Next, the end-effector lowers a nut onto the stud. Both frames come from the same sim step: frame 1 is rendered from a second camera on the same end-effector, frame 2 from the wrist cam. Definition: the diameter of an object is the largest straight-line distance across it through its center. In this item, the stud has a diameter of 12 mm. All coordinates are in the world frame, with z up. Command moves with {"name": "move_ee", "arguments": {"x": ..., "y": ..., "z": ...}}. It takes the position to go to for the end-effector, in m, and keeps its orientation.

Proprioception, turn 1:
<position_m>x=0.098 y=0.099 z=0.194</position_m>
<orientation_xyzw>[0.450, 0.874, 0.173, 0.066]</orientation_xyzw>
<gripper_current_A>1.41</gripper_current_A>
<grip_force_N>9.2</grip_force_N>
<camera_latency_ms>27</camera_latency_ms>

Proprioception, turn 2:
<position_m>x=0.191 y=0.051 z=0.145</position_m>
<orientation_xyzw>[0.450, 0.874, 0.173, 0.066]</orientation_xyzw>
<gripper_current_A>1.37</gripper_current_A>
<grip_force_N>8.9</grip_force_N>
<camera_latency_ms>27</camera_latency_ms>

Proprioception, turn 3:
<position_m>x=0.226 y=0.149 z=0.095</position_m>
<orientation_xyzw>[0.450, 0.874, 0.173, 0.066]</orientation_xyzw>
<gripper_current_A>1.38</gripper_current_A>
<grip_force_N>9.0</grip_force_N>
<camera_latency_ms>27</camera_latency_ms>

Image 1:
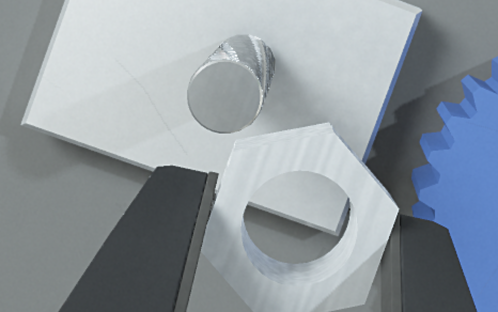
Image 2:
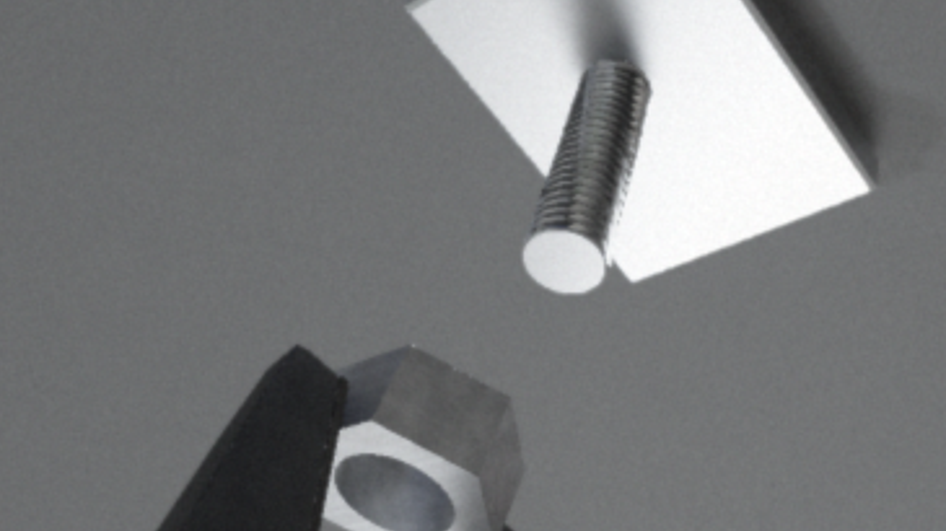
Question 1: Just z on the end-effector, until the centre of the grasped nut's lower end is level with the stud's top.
{"name": "move_ee", "arguments": {"x": 0.226, "y": 0.149, "z": 0.055}}

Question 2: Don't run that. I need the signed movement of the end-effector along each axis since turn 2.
x=0.035 y=0.098 z=-0.050
